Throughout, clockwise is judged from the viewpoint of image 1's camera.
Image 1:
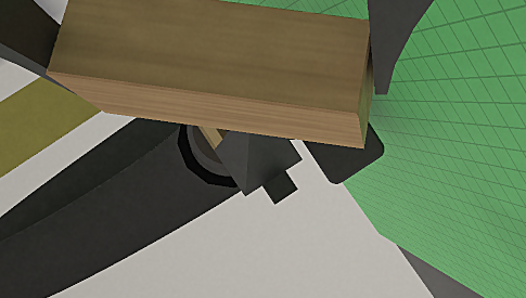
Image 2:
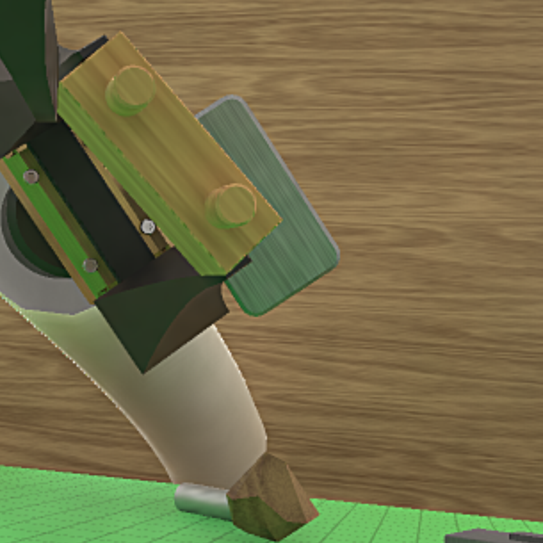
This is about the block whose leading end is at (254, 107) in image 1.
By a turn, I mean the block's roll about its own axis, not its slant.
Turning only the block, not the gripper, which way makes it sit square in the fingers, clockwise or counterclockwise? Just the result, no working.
counterclockwise
